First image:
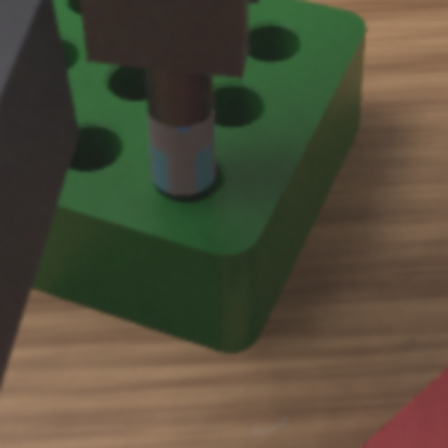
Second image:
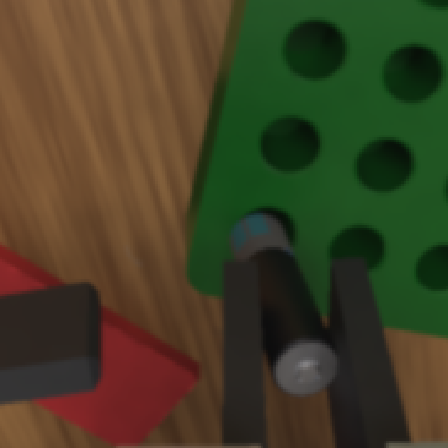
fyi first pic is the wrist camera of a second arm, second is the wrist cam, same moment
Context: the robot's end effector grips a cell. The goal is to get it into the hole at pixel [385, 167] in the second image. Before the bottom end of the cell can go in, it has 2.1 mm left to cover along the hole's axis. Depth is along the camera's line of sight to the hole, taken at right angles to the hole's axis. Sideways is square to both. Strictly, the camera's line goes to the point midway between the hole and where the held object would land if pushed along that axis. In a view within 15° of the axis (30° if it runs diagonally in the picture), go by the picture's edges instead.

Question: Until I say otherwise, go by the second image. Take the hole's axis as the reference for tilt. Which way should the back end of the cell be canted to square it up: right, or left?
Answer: It should be canted left.

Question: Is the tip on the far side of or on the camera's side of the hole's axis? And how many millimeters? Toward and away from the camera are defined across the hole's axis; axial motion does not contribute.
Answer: Far side, 4.4 mm

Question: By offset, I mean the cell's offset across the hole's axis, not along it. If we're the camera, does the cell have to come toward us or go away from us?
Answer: toward us
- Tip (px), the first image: (183, 175)
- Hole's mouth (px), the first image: (138, 78)
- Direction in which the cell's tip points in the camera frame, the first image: [0.00, 0.81, 0.59]
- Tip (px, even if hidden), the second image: (256, 238)
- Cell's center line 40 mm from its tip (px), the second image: (301, 354)
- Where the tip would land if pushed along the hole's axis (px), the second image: (255, 233)
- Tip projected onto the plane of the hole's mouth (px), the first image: (184, 184)

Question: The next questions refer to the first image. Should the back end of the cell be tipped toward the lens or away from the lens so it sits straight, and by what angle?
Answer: Toward the lens, 5°

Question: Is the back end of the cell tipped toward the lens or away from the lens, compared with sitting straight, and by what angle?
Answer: Away from the lens, 5°

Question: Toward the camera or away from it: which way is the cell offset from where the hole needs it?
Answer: Toward
